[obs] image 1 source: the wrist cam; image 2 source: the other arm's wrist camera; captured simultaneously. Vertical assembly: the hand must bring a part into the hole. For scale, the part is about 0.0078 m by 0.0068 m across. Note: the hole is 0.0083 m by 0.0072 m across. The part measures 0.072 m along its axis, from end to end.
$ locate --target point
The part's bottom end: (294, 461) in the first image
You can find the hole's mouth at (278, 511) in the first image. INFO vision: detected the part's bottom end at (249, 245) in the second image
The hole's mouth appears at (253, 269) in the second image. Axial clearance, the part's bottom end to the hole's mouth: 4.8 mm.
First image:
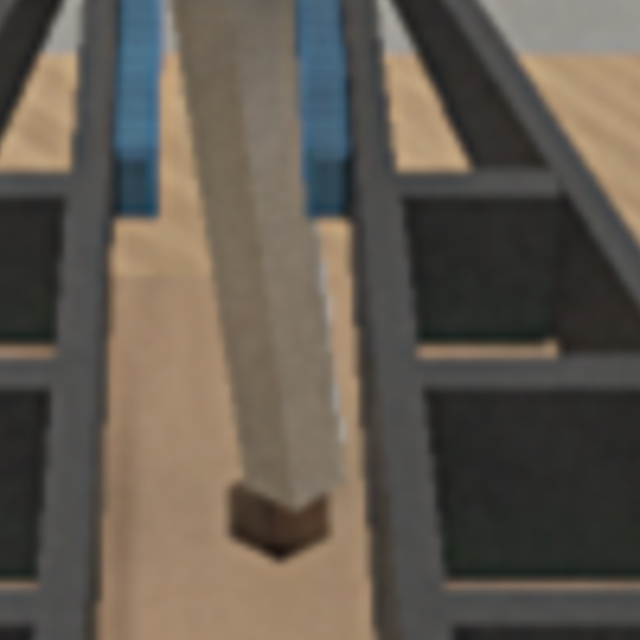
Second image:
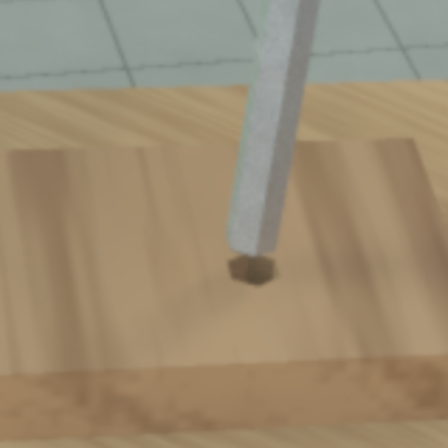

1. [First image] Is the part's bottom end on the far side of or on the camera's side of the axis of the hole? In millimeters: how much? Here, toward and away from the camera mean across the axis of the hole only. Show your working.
The first image: tip at (294, 461), hole at (278, 511)
The second image: tip at (249, 245), hole at (253, 269)
Let g be the gap along the axis, d the offset away from the first image's camera, and s the offset to the right in the first image
s ≈ 1.0 mm
In the first image it looks 3.3 mm out along the axis: 0.59 g + 0.81 d = 3.3
In the second image it looks 3.3 mm out along the axis: 0.8 g - 0.59 d - 0.1 s = 3.3
Solving: g = 4.7 mm, d = 0.6 mm
Final answer: far side, 0.6 mm
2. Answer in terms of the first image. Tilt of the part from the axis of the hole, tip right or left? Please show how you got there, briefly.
Tip at (294, 461)
30 mm back along its center line: (260, 203)
If it were straight, that would be at (304, 156)
The difference has a component of 42.0 px left
At about 16.31 px/mm, that's 42.0 / 16.31 = 2.6 mm
Its rear end leans asin(2.6 / 30) = 5° that way, so its tip points right
Final answer: right
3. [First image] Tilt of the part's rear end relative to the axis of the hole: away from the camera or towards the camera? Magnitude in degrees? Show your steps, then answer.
If it were straight, the part would be seen about 37° from end-on
It's seen about 30° from end-on
Its rear end leans 37 - 30 = 7° towards the camera, so its tip points away from the camera
Final answer: towards, 7°
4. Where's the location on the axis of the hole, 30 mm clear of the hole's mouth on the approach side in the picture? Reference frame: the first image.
(286, 216)
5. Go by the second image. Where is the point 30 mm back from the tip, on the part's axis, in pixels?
(282, 52)
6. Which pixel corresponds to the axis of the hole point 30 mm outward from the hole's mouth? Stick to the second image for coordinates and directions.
(270, 92)
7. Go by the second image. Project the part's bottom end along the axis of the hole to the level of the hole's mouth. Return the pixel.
(247, 271)
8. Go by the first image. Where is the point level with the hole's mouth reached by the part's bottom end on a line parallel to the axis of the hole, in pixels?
(292, 504)
